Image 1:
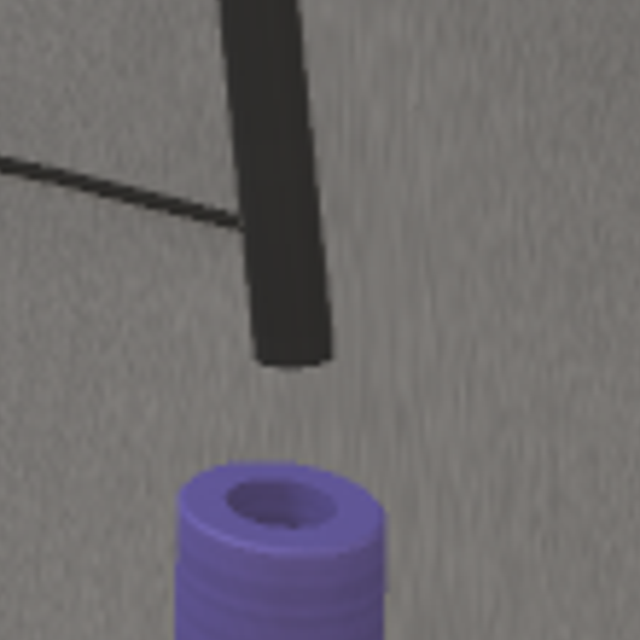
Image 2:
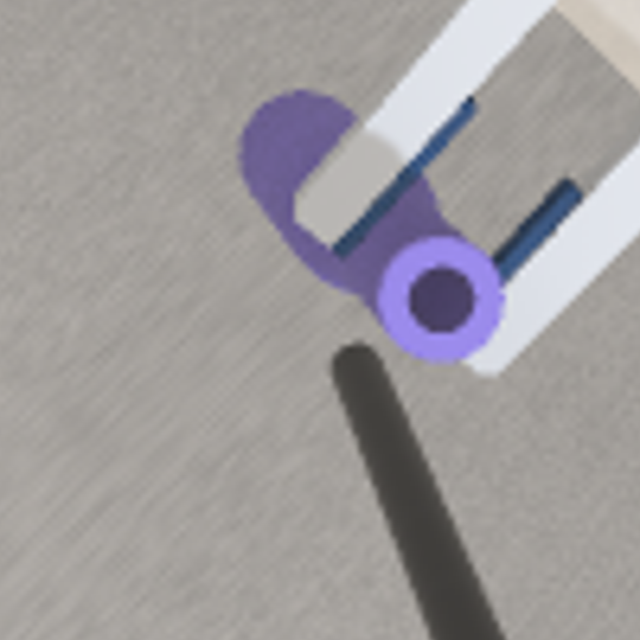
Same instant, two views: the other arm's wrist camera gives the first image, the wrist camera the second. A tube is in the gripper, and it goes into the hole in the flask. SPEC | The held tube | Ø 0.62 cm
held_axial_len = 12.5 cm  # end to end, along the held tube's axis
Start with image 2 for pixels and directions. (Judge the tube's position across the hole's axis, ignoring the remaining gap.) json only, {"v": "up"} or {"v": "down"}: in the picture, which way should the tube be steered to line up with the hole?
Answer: {"v": "up"}
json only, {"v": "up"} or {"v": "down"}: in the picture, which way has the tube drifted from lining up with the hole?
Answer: {"v": "down"}
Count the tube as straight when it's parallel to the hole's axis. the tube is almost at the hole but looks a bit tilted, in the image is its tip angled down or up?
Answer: its tip is angled up.
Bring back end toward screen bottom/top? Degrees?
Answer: Toward screen top, 8°
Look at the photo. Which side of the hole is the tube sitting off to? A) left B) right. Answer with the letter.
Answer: A
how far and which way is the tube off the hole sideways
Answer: 10.7 mm left
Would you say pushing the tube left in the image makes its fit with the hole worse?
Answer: Yes
